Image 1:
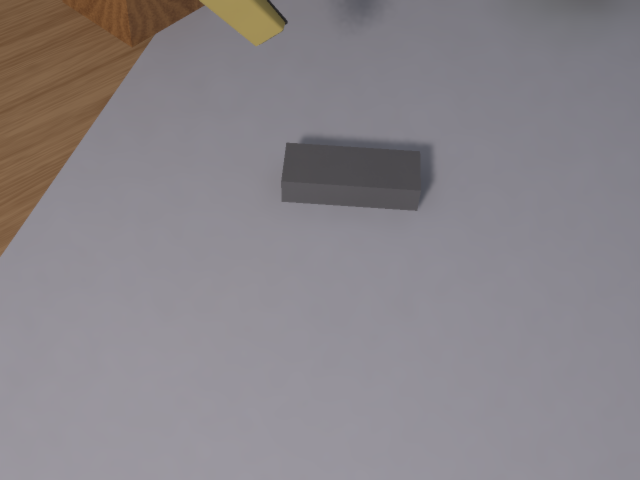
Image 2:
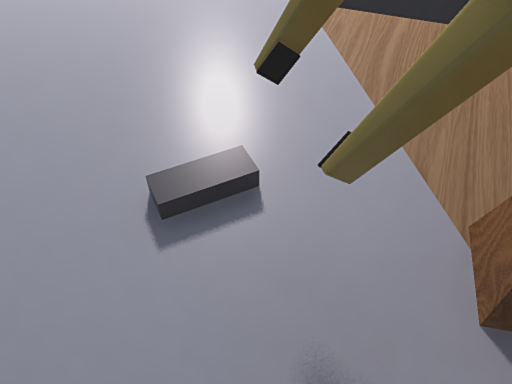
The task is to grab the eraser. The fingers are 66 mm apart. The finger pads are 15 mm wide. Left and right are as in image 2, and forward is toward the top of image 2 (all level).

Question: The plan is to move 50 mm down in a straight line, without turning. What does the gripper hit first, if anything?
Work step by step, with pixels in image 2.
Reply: Path of the gripper's tip: (295, 120) to (290, 197)
Height above the table: 72 mm to 23 mm
Nothing is in the way.
Answer: Nothing
